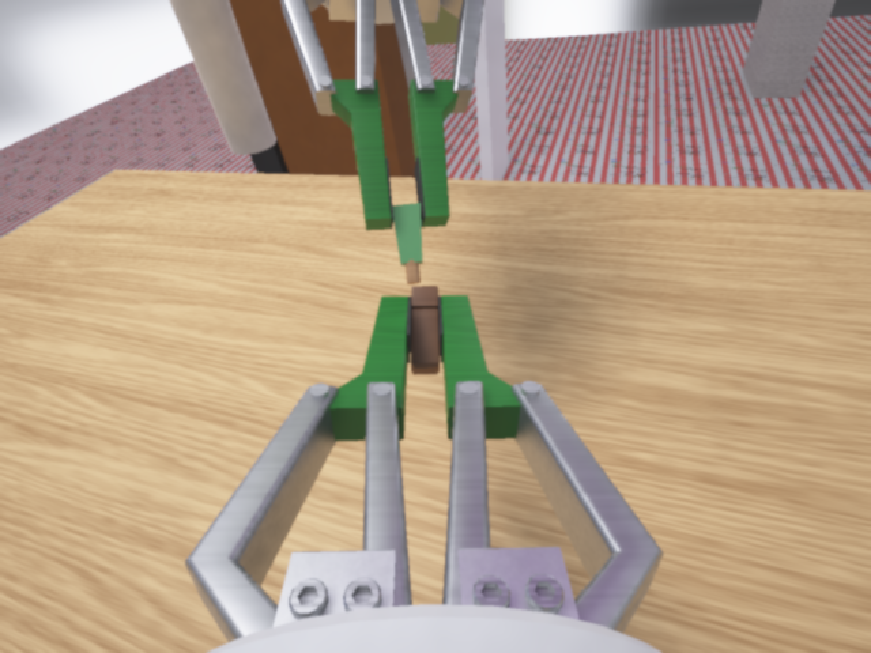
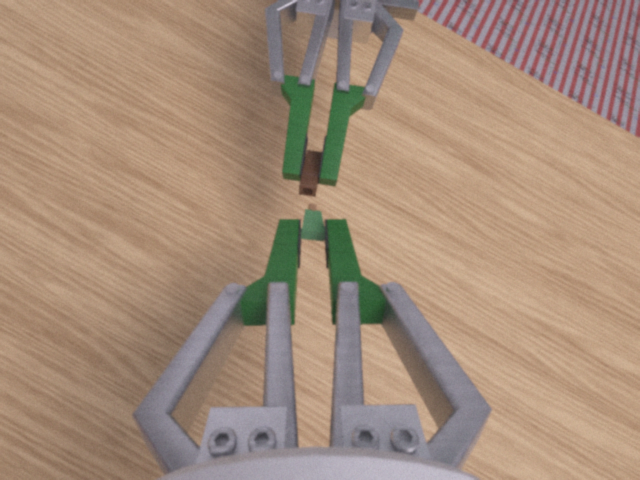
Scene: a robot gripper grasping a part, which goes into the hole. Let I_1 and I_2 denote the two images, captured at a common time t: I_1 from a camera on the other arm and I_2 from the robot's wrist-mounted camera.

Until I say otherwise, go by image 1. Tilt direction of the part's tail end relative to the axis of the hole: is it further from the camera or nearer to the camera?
nearer
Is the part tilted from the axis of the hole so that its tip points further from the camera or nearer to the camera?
further
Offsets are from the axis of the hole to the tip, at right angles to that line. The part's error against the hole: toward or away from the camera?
Away
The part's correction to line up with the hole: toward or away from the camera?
Toward
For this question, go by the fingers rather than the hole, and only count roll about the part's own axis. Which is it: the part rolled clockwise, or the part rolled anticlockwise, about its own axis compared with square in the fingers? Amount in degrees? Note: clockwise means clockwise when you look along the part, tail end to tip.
Can't tell exactly from this view: somewhere between 31° clockwise and 2° anticlockwise. A closer look or another angle would help.
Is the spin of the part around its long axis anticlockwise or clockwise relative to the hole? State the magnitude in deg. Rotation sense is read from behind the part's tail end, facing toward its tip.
Hard to tell from this view: somewhere between 18° clockwise and 15° anticlockwise. I'd look again from closer, or from another side.
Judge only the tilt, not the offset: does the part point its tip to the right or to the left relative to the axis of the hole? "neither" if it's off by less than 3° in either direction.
right
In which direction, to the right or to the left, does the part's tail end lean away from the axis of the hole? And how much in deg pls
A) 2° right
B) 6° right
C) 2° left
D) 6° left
D
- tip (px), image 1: (413, 282)
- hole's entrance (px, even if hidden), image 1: (424, 291)
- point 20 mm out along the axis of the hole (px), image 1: (424, 247)
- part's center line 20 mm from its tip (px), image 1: (408, 231)
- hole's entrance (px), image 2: (307, 191)
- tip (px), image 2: (312, 206)
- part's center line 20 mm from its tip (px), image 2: (312, 225)
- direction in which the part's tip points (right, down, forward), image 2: [-0.02, -0.52, 0.85]
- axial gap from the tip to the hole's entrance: 6.7 mm
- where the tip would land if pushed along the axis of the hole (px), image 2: (314, 197)
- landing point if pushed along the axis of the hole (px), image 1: (413, 297)
